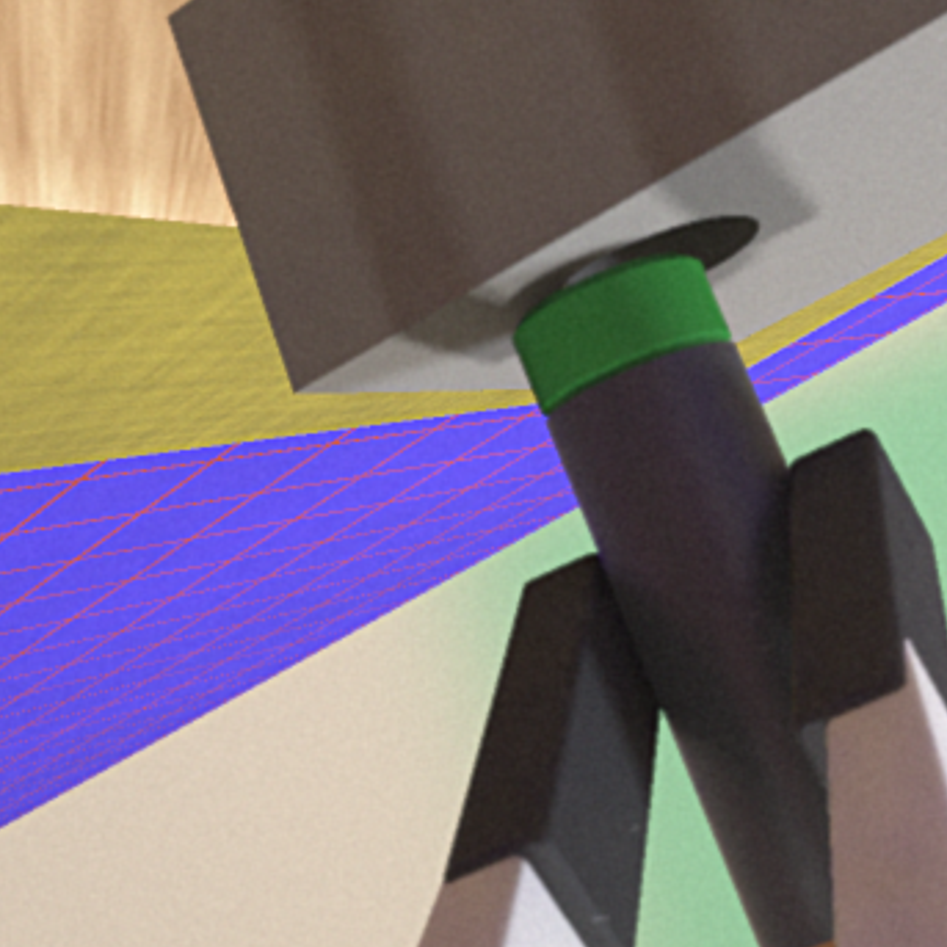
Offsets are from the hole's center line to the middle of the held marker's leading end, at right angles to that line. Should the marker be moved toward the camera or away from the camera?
away from the camera
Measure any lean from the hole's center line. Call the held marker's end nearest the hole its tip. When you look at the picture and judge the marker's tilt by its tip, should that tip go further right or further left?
The tip should go further right.
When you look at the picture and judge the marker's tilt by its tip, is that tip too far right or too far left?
The tip is too far left.
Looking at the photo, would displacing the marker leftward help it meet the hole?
No
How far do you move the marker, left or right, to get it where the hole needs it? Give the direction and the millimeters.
5.6 mm right
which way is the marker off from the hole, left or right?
left
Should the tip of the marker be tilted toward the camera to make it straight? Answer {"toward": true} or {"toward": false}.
{"toward": false}
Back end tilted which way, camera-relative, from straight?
Away from the camera.
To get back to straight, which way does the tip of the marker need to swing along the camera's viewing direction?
Away from the camera
